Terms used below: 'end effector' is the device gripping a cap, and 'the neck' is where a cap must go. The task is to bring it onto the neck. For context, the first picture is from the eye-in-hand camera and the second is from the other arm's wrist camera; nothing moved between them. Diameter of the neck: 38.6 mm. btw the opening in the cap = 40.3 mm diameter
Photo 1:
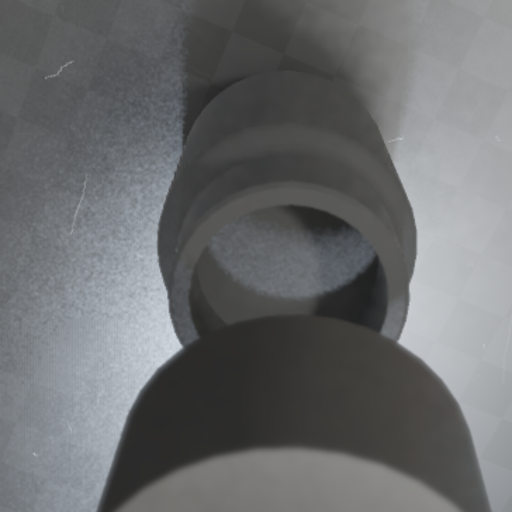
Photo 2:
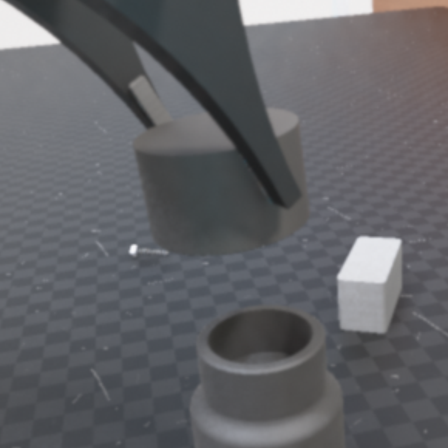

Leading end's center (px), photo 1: [295, 472]
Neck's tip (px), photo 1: [288, 299]
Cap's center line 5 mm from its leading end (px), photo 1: [295, 498]
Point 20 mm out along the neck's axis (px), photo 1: [290, 358]
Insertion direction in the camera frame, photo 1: [0.00, -0.31, 0.95]
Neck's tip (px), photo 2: [260, 334]
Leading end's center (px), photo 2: [231, 222]
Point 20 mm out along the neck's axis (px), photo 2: [254, 274]
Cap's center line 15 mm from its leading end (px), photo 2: [222, 170]
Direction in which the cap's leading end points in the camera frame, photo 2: [0.12, 0.92, 0.36]
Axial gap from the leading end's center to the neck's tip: 38.3 mm
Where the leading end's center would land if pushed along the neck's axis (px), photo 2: [243, 343]
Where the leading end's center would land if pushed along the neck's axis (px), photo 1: [291, 335]

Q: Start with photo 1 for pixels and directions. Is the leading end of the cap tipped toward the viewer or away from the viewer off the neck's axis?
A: Toward

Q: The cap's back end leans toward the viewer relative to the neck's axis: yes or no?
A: No

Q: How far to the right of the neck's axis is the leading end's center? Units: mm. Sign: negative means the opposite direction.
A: 0.2

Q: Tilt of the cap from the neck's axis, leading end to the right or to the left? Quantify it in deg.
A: 2° right

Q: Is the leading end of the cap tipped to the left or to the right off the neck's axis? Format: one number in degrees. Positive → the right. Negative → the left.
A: 2

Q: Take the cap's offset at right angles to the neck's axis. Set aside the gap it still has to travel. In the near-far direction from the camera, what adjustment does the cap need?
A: Move it nearer the camera.

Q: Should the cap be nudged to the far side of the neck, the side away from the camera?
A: No
